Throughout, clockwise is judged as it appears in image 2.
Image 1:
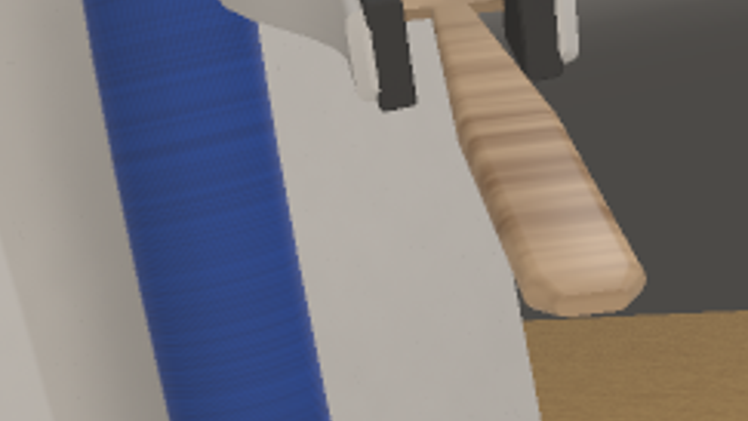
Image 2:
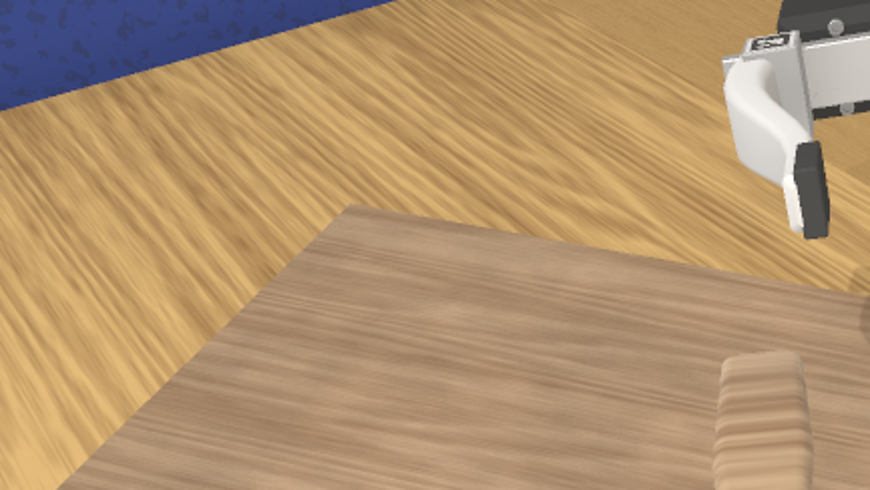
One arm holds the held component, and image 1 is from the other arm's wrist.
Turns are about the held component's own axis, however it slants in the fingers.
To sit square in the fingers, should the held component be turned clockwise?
Yes

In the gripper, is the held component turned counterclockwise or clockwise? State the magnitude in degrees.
5.4° counterclockwise
